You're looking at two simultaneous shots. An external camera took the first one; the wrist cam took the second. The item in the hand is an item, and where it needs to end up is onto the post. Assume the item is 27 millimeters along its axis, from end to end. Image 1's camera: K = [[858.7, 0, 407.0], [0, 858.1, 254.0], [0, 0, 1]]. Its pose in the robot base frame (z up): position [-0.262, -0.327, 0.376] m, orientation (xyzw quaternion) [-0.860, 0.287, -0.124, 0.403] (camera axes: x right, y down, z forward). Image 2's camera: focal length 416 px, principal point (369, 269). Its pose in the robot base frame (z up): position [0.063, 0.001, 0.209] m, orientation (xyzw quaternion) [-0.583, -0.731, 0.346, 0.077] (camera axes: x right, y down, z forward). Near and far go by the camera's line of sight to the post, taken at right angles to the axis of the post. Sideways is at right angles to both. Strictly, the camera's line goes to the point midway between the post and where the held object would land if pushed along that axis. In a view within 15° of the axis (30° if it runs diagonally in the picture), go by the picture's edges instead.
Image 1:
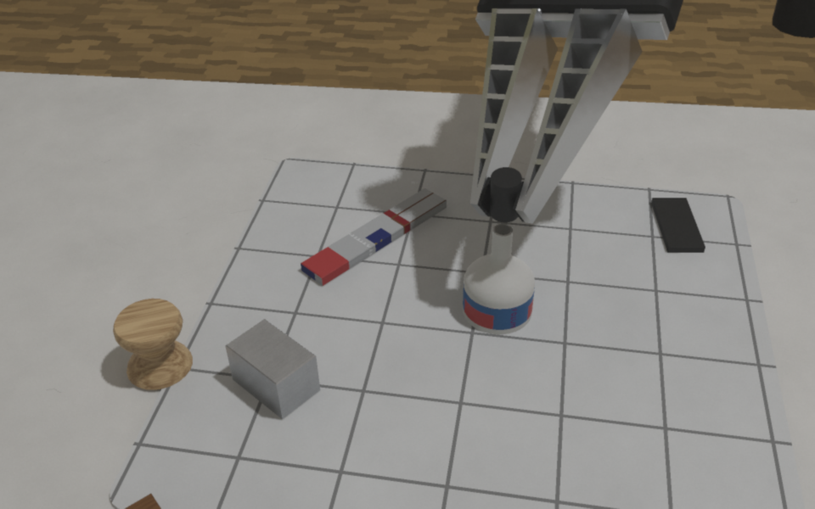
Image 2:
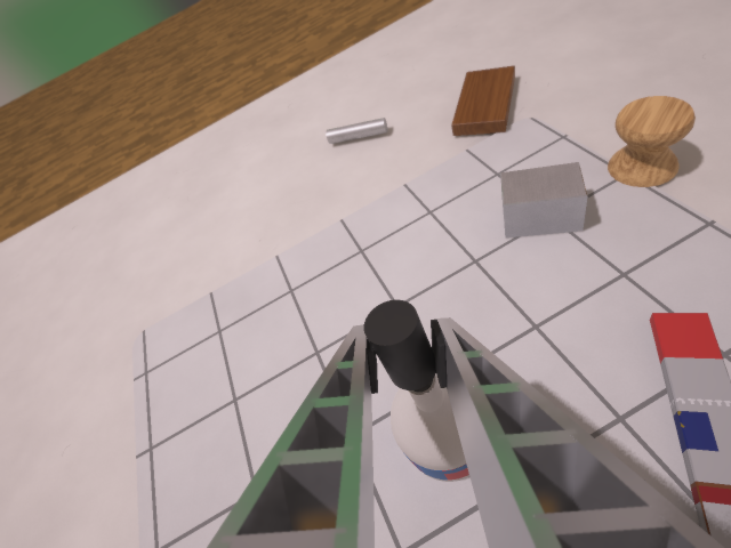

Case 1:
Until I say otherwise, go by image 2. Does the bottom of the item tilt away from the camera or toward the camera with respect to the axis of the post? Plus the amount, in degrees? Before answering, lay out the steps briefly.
If it were straight, the item would be seen about 27° from end-on
It's seen about 34° from end-on
Its upper end leans 34 - 27 = 7° away from the camera, so its bottom points toward the camera
Answer: 7 deg toward
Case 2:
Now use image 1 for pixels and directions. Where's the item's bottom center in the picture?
(504, 212)
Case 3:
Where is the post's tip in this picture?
(502, 229)
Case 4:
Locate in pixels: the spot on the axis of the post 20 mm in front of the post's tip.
(504, 202)
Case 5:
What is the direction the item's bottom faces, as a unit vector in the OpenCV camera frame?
[0.05, 0.68, 0.73]
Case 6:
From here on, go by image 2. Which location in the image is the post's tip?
(419, 379)
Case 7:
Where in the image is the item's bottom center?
(413, 368)
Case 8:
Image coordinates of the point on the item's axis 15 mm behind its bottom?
(401, 343)
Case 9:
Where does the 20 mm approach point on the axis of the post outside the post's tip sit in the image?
(407, 355)
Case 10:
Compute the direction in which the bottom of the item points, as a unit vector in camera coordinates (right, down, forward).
[0.33, 0.68, 0.66]
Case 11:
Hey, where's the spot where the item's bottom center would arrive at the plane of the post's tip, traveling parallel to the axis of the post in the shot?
(420, 381)
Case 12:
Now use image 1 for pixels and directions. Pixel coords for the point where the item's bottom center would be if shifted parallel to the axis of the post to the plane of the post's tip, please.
(503, 228)
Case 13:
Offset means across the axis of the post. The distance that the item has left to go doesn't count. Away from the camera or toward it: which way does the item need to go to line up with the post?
toward
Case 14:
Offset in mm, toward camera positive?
-0.8 mm
